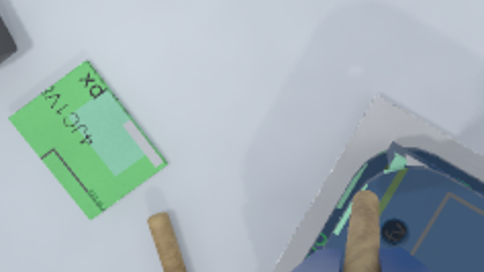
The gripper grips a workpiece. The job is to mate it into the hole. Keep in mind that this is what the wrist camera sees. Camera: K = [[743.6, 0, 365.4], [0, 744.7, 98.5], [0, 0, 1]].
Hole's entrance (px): (394, 233)
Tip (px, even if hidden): (365, 202)
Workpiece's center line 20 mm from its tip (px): (363, 231)
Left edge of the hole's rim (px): (381, 234)
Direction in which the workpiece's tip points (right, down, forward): [0.01, -0.11, 0.99]
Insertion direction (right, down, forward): [-0.01, -0.14, 0.99]
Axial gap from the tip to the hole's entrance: 12.1 mm
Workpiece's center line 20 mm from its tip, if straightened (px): (366, 235)
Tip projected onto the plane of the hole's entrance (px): (365, 186)
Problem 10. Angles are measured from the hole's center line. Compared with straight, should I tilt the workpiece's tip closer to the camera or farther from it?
Closer to the camera.
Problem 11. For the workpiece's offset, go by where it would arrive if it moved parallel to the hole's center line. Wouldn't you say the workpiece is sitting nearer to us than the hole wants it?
Yes
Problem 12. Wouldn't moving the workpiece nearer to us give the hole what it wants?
No
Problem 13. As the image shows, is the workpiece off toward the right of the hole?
No
